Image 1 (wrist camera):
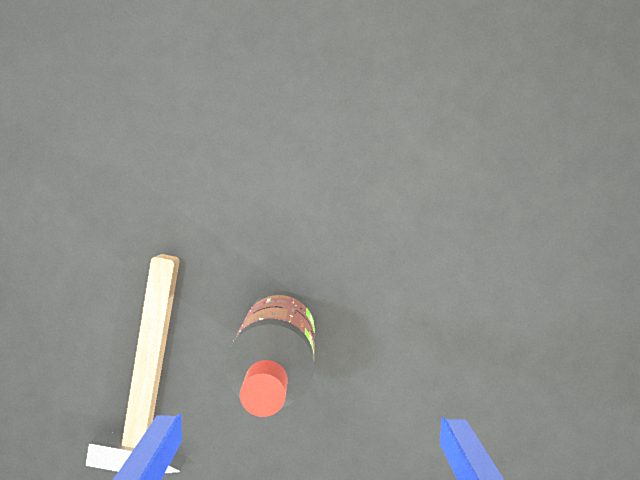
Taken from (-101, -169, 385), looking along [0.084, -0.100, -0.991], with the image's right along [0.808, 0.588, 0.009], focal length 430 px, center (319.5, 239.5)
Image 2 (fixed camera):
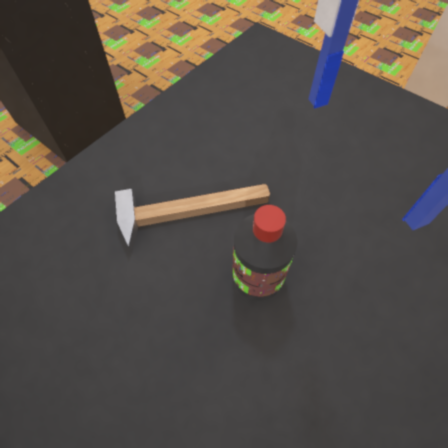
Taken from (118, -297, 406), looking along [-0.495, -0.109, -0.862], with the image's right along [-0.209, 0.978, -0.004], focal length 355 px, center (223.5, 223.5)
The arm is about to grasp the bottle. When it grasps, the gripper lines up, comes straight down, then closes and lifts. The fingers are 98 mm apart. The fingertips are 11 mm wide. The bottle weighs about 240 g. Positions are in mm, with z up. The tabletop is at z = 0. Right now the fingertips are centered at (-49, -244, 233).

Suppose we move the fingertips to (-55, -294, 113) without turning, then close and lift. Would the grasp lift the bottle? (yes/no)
yes
